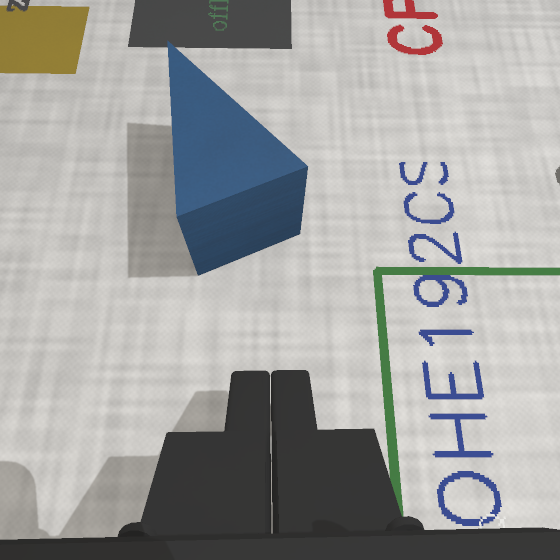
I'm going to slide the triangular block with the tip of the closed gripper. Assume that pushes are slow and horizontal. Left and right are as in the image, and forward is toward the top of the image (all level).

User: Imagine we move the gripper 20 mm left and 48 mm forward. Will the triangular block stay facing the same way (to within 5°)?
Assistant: No.

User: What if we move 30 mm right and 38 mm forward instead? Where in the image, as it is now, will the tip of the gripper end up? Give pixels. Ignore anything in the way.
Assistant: [378, 255]

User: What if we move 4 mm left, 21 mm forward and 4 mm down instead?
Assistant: [255, 314]
